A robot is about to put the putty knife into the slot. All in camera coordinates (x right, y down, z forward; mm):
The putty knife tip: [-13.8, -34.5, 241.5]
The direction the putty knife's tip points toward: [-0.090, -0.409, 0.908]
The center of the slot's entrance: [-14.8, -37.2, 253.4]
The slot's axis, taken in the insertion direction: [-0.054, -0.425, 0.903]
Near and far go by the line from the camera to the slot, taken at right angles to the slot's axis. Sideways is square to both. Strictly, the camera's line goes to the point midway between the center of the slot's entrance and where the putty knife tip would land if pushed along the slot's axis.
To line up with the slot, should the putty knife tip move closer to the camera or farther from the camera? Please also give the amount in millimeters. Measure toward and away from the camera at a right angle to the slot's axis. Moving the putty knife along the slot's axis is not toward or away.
Farther, 2.6 mm
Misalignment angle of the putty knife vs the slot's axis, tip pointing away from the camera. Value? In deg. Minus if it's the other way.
1
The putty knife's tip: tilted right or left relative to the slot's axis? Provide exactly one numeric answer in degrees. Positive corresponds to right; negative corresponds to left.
-2
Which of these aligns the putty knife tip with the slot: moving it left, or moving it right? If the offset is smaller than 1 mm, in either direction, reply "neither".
neither
